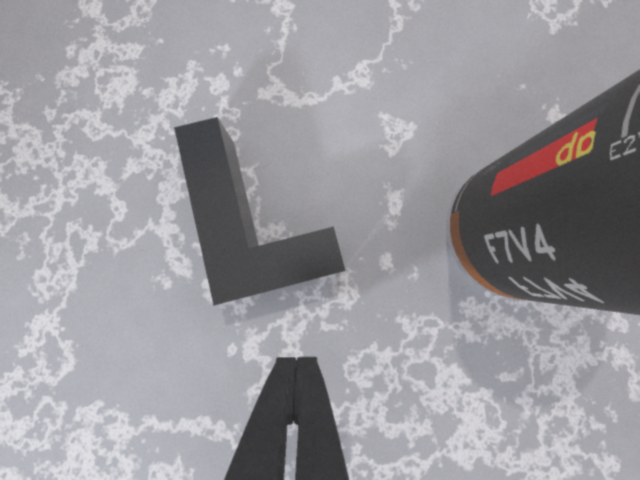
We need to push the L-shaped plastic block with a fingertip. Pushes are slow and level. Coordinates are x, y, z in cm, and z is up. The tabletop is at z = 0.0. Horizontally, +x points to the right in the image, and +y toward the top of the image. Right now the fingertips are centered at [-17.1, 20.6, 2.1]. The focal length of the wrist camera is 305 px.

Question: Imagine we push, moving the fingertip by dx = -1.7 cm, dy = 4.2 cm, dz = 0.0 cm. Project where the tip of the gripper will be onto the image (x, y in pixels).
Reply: [262, 268]

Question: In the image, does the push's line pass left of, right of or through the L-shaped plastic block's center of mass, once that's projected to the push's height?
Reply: Through it

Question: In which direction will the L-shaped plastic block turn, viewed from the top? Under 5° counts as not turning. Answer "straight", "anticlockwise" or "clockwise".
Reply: straight
